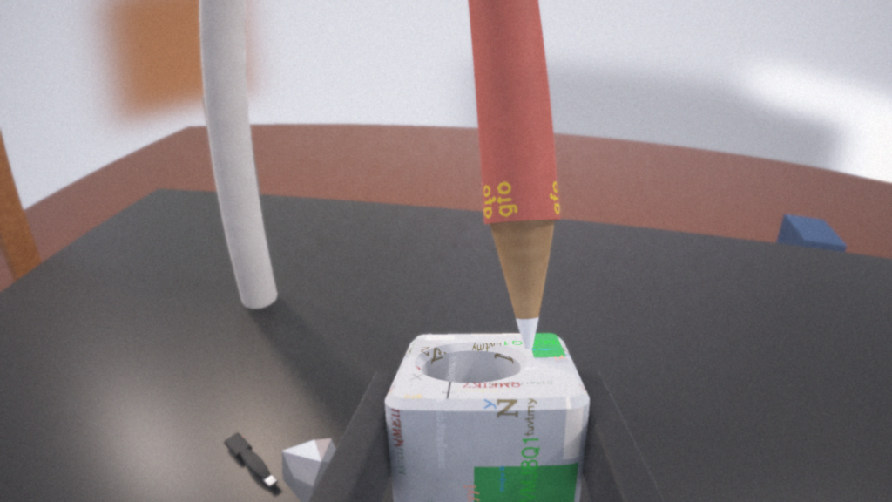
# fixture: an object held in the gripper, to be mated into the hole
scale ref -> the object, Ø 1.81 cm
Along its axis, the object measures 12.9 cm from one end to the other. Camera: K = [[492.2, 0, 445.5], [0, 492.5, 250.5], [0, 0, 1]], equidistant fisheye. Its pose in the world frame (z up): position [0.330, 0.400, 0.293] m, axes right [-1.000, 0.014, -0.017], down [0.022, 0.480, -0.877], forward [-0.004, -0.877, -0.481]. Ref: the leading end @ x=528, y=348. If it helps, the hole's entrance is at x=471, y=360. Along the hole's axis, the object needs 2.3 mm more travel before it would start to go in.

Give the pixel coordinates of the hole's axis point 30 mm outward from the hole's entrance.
x=469, y=235
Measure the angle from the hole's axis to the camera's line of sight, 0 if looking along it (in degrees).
69°
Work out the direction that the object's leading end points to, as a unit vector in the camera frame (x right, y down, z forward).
[0.06, 1.00, 0.02]
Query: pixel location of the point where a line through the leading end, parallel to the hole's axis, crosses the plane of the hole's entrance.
x=528, y=357
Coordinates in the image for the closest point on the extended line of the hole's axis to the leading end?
x=471, y=351
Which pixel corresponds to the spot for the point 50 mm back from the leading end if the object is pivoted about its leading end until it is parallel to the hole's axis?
x=527, y=136
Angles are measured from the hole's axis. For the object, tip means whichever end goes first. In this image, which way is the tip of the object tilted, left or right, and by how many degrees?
Right, 3 degrees
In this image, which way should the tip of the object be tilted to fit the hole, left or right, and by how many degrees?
Left, 3 degrees
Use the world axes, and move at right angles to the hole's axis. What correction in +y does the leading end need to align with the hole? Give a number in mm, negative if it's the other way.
1
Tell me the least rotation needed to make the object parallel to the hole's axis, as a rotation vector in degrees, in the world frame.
[-7, -2, -1]
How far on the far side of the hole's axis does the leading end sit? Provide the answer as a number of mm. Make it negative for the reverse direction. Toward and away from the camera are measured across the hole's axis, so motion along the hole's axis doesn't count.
2
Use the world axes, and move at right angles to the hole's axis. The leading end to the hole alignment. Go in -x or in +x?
+x
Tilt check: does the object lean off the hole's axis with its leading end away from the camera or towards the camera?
Towards
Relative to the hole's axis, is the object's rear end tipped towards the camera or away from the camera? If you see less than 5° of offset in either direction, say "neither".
Away
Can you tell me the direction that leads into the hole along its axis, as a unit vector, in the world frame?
[-0.01, 0.35, -0.94]
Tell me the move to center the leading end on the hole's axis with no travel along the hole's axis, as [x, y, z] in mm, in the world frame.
[13.9, 0.6, 0.1]
